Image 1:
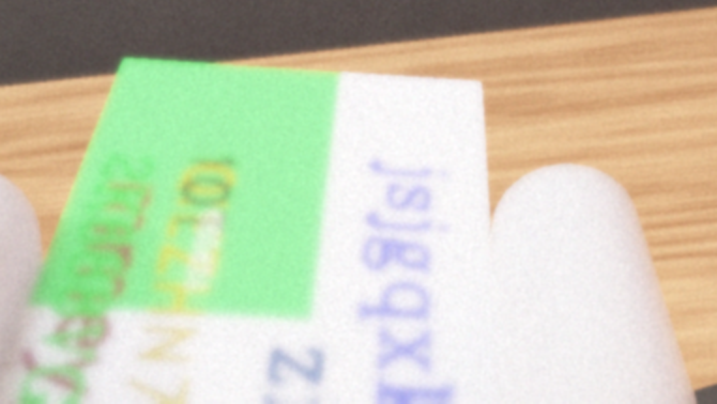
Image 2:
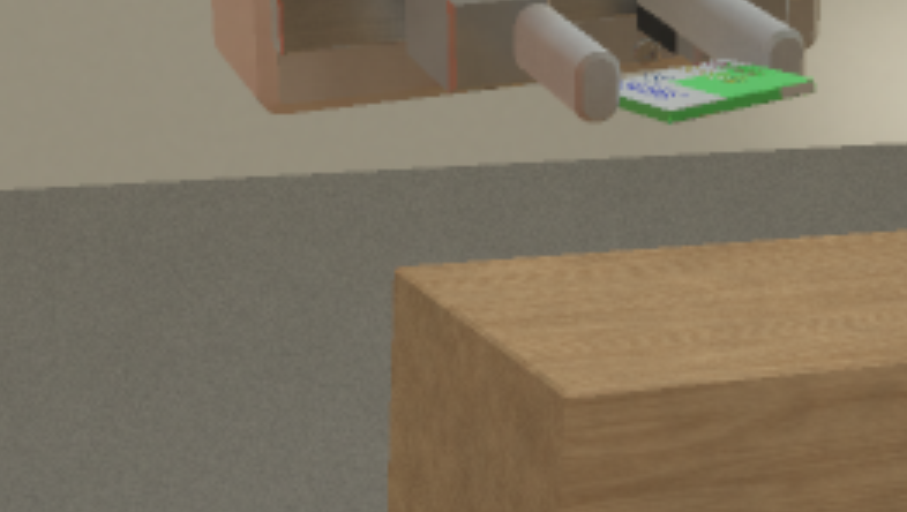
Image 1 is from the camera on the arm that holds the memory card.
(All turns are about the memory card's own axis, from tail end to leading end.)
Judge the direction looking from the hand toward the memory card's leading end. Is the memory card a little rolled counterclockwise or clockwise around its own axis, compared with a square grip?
Clockwise
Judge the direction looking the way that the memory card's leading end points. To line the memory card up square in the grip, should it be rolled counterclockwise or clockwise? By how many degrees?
Counterclockwise, 5°
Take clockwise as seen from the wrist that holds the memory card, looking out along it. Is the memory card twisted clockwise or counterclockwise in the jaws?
Clockwise
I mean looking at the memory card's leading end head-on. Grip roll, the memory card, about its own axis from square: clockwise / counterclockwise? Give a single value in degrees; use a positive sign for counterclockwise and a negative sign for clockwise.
5
